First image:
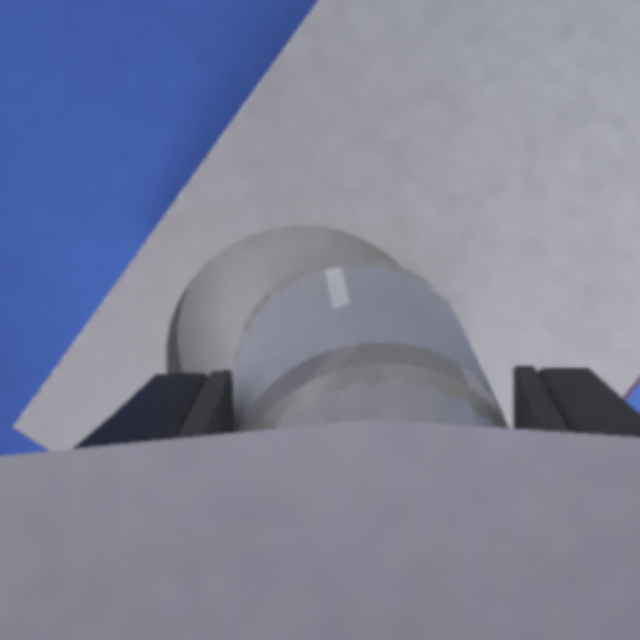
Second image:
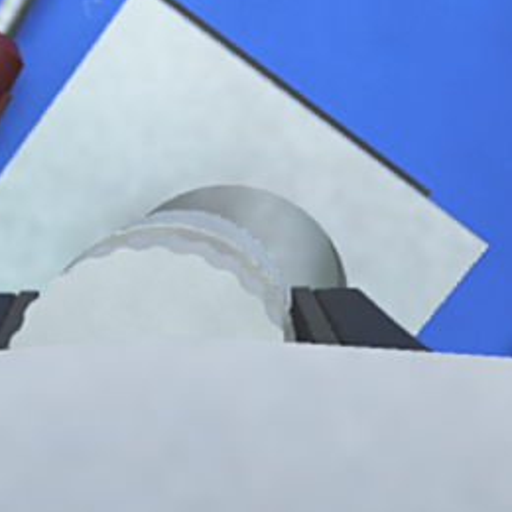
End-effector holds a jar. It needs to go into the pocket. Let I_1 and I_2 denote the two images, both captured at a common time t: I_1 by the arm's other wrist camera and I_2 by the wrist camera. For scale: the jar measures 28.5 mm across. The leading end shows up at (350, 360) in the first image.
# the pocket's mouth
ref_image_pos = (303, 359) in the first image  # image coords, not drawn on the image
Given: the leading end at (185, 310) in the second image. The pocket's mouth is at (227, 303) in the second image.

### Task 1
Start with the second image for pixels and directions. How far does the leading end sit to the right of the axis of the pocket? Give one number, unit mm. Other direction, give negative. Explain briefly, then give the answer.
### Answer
Leading end at (185, 310), pocket at (227, 303)
Gap along the axis ≈ 2.1 mm
Pushed straight in, it lands at (185, 306)
Its miss has a component of 42.2 px left
Scale that way ≈ 7.09 px/mm
Offset = 42.2 / 7.09 = 6.0 mm
Answer: -6.0
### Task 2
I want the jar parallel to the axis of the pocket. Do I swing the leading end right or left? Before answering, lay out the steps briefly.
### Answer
Leading end at (185, 310)
10 mm back along its center line: (179, 323)
If it were straight, that would be at (185, 334)
The difference has a component of 5.0 px left
At about 7.78 px/mm, that's 5.0 / 7.78 = 0.6 mm
Its back end leans asin(0.6 / 10) = 3° that way, so its leading end points right
Answer: left
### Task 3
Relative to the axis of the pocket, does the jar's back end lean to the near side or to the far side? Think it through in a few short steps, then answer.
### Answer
Leading end at (185, 310)
10 mm back along its center line: (179, 323)
If it were straight, that would be at (185, 334)
The difference has a component of 11.0 px to the near side
At about 7.48 px/mm, that's 11.0 / 7.48 = 1.5 mm
Its back end leans asin(1.5 / 10) = 9° that way, so its leading end points to the far side
Answer: near side
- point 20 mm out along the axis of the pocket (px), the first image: (296, 413)
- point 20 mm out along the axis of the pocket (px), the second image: (234, 353)
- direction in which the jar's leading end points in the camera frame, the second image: [0.08, -0.01, 1.00]
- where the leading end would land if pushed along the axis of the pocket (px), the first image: (350, 355)
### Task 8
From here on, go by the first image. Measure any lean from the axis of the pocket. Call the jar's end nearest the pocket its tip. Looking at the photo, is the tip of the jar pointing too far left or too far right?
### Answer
It's pointing too far left.
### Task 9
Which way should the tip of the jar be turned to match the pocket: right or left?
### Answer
Right
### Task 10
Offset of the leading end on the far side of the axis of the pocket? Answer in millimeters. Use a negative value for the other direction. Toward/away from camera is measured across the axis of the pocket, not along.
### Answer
-0.7
